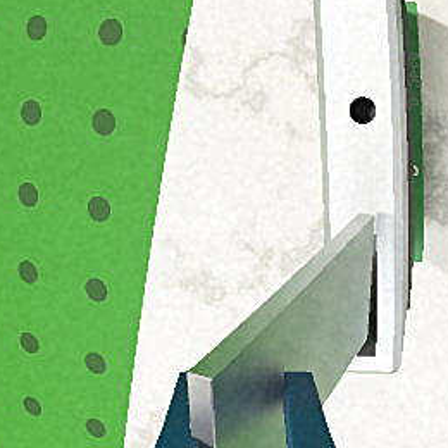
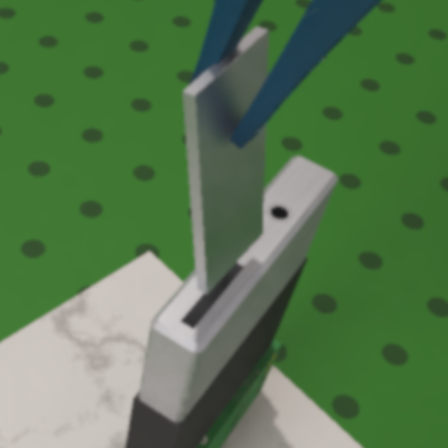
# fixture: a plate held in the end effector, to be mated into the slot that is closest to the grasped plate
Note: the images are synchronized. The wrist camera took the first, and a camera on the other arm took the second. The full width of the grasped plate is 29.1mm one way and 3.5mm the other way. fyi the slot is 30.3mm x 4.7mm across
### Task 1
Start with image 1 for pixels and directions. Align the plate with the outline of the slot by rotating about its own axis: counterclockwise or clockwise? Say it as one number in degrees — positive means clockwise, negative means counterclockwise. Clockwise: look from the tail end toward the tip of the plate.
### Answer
-4
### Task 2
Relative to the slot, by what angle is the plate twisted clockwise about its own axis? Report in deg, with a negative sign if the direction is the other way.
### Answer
4
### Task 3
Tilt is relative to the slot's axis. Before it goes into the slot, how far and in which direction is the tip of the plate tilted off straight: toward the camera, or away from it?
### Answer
7° toward the camera
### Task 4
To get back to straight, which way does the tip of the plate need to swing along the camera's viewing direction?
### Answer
Away from the camera
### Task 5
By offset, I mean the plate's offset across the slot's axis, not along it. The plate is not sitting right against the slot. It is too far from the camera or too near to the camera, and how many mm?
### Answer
Too near to the camera, by 7.2 mm.
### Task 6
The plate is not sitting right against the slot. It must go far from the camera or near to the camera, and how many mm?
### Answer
Far from the camera, by 7.2 mm.
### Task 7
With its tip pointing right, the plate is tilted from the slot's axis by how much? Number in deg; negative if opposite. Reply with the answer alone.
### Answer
10
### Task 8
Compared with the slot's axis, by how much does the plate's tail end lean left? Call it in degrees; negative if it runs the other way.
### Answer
10
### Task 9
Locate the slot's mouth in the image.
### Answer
(366, 297)
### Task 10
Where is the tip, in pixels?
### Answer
(363, 277)
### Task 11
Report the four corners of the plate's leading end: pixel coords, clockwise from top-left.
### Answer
(359, 212), (375, 214), (367, 338), (352, 335)
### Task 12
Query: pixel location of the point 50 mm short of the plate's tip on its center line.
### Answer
(263, 401)
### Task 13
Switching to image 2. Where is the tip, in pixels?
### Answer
(230, 261)
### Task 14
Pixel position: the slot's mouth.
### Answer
(213, 293)
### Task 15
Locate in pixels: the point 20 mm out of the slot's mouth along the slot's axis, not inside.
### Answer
(225, 249)
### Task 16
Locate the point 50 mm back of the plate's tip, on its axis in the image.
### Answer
(228, 122)
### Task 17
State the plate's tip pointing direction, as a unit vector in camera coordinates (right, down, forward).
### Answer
[0.14, 0.60, 0.78]
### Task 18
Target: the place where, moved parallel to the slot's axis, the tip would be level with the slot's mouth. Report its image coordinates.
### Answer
(226, 278)
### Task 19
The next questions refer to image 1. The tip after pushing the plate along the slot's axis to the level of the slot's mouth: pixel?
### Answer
(367, 266)
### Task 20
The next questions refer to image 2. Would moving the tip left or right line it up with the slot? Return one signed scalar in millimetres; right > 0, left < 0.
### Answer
-2.5
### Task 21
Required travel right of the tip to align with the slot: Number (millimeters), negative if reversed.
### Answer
-2.5
